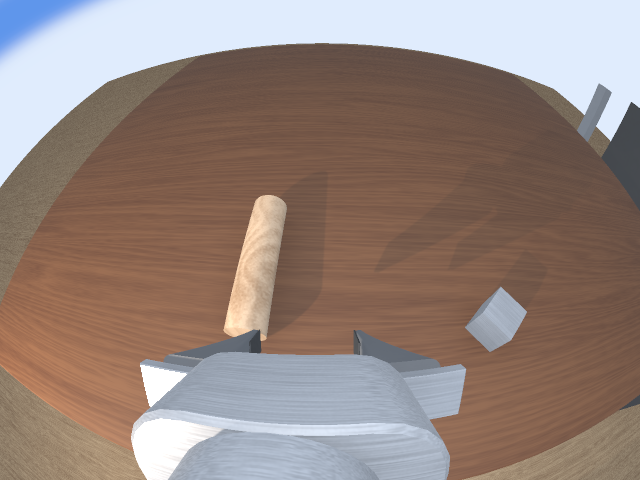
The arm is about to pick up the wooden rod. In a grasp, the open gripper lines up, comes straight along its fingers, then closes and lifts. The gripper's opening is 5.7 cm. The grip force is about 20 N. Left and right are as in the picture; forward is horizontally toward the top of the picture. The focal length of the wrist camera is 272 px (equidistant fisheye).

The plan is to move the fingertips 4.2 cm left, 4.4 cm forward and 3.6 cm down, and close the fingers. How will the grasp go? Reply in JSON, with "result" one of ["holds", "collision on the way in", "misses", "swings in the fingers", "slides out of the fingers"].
{"result": "holds"}

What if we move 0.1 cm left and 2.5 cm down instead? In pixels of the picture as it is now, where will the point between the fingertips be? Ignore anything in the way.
(307, 351)

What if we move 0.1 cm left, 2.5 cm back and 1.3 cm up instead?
(303, 378)

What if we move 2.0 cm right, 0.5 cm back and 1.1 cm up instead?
(341, 344)

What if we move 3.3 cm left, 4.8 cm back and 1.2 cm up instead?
(242, 416)
